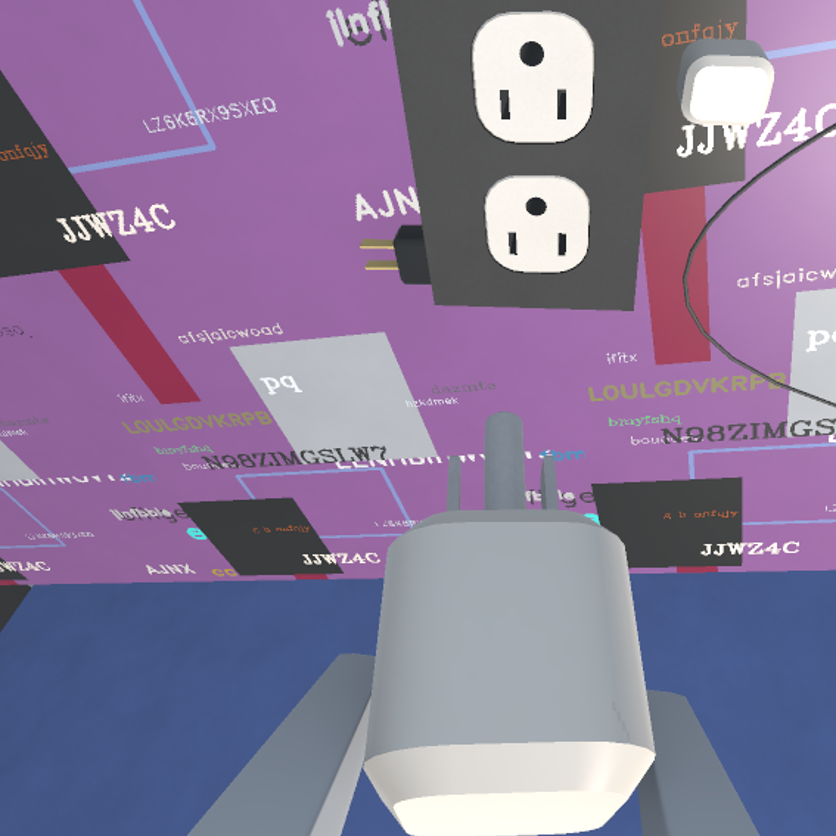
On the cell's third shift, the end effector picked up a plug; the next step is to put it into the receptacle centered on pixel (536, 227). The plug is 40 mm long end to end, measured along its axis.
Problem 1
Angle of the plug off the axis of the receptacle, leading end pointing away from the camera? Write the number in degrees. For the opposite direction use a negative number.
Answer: -6

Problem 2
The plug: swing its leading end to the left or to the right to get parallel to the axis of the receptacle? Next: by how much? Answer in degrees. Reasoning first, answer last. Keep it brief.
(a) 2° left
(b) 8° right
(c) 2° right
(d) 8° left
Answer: Leading end at [502, 445]
30 mm back along its center line: [506, 696]
If it were straight, that would be at [466, 683]
The difference has a component of 41.5 px to the right
At about 9.97 px/mm, that's 41.5 / 9.97 = 4.2 mm
Its back end leans asin(4.2 / 30) = 8° that way, so its leading end points to the left
So: b

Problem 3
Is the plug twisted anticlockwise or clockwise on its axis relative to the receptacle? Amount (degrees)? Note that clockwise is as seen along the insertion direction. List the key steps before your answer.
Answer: Across its leading end, its midline runs from [448, 445] to [555, 445]
Matched to the receptacle, that would run from [449, 448] to [555, 443]
So it's rolled about 5° clockwise
So: Clockwise, 5°

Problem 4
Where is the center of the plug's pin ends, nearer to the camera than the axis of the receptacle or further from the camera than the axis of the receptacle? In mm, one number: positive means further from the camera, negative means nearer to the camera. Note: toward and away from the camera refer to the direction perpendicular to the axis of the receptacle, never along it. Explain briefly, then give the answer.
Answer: Leading end at [502, 445], receptacle at [536, 227]
Gap along the axis ≈ 86.8 mm
Pushed straight in, it lands at [545, 154]
Its miss has a component of 72.6 px nearer to the camera
Scale that way ≈ 3.66 px/mm
Offset = 72.6 / 3.66 = 19.8 mm
So: -19.8
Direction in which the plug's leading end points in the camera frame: [-0.03, -0.72, 0.69]
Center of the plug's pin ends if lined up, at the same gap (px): [492, 528]
